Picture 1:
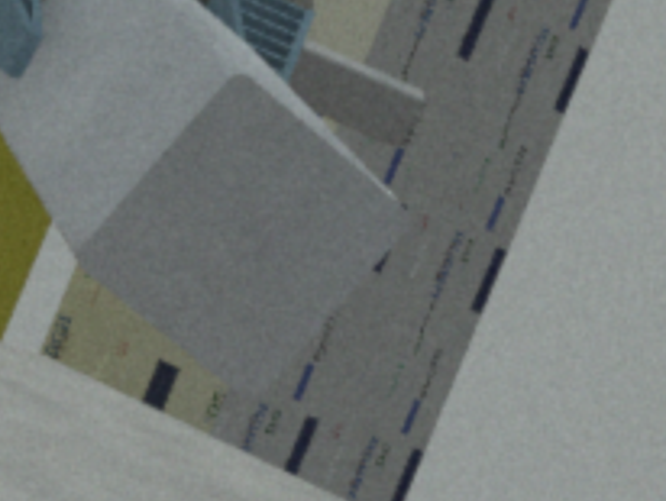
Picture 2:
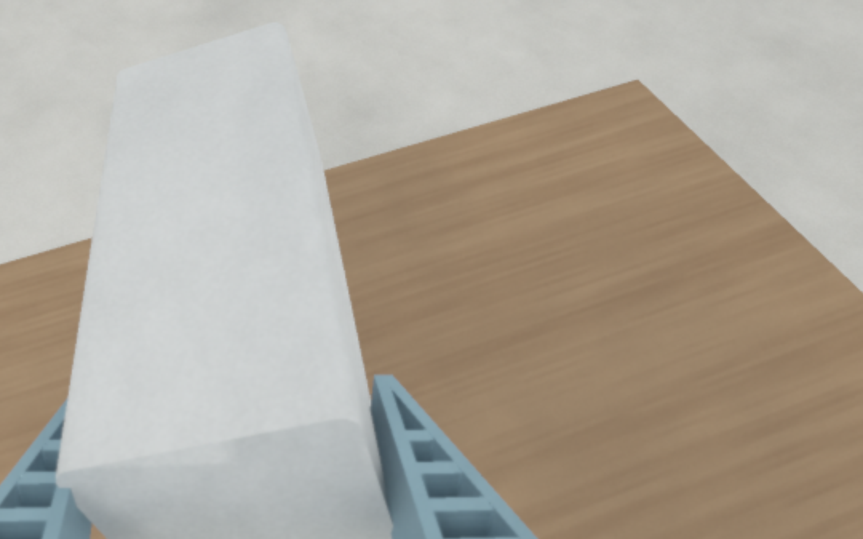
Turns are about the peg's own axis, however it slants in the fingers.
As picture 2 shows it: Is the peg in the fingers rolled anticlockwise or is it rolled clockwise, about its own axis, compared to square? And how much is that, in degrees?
anticlockwise, 15.8°

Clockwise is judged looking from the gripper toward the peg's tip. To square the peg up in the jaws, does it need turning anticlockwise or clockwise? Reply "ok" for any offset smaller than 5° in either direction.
clockwise

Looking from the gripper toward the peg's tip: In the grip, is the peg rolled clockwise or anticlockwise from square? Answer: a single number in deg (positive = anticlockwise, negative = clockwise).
15.8

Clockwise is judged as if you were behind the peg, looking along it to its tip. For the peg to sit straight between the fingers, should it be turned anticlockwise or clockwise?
clockwise
